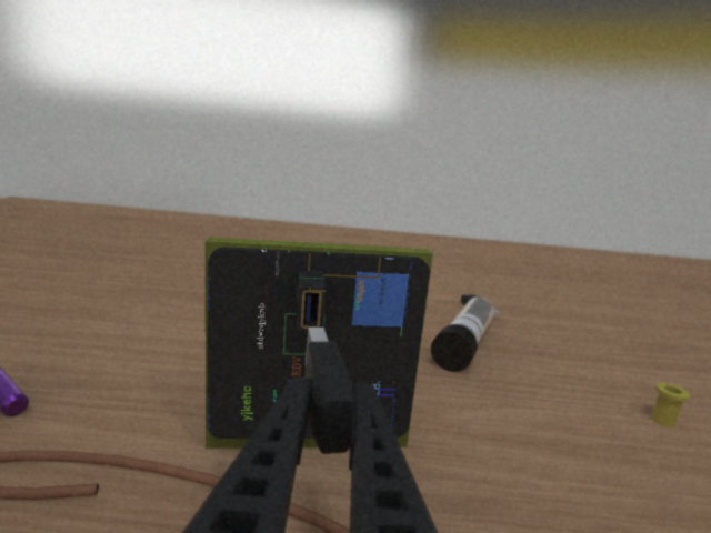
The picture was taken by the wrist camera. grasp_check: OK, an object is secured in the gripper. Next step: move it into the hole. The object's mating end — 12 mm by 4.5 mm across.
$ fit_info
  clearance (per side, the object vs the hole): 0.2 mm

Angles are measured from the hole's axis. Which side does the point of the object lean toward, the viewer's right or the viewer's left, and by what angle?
The viewer's left, 5°

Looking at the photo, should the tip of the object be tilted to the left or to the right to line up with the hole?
To the right.
